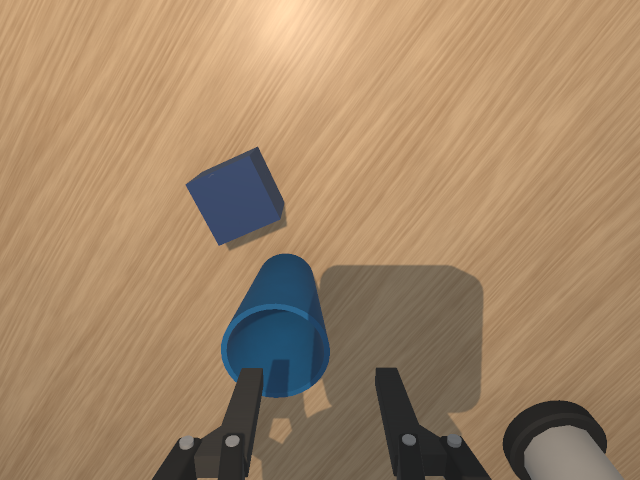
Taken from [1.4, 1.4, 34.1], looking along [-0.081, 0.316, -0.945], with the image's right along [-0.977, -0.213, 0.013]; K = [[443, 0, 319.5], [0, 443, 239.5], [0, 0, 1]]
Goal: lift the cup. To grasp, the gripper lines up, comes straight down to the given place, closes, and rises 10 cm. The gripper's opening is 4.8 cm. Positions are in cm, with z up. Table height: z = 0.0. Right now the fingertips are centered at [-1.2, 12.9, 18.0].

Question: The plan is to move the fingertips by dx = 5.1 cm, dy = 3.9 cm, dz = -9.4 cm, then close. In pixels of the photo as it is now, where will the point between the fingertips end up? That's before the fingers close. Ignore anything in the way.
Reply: [228, 324]

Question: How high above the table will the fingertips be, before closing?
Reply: 8.6 cm

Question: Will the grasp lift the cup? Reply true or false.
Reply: true

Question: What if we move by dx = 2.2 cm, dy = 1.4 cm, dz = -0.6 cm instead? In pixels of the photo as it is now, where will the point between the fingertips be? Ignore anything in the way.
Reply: [264, 386]

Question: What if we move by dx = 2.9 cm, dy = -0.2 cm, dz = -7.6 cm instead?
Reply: [270, 285]
